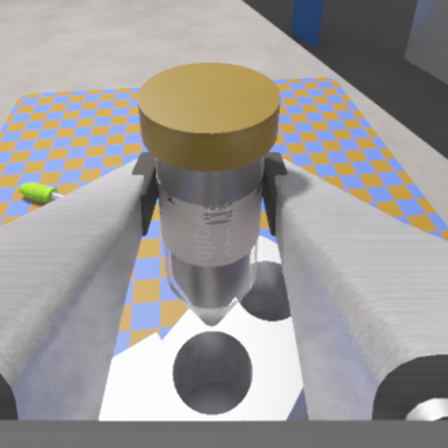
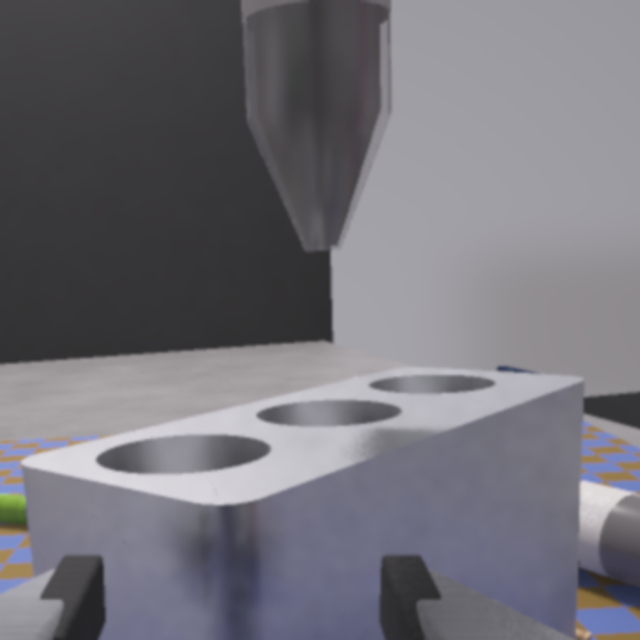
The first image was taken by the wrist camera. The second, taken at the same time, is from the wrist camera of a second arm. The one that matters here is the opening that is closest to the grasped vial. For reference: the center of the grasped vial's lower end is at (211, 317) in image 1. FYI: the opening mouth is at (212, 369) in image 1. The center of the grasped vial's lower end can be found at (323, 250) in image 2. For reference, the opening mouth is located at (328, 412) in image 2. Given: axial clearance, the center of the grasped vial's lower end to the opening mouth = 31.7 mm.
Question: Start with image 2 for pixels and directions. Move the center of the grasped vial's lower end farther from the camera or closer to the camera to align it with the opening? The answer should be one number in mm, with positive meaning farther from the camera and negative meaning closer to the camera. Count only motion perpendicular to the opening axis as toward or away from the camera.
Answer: 0.6

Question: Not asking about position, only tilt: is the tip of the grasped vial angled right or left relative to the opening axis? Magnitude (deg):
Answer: 0°

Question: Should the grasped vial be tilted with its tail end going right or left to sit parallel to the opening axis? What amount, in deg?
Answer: 0°

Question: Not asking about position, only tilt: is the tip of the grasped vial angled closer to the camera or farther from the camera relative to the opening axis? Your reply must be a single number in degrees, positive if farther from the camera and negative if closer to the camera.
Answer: 0

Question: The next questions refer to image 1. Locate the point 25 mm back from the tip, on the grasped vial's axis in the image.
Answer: (211, 264)

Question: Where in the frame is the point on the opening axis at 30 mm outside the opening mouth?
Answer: (212, 318)

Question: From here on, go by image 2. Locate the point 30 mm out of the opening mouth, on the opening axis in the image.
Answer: (324, 259)

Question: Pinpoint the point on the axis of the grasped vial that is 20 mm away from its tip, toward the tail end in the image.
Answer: (319, 141)

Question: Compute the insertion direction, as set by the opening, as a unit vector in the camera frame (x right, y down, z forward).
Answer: [0.05, 0.98, 0.21]

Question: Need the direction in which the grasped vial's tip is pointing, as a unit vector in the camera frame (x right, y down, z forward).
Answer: [0.05, 0.98, 0.21]

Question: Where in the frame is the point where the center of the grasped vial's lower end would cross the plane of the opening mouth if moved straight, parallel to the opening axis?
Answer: (327, 412)

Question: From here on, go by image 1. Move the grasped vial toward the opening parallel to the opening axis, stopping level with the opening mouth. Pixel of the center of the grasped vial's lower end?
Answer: (212, 371)
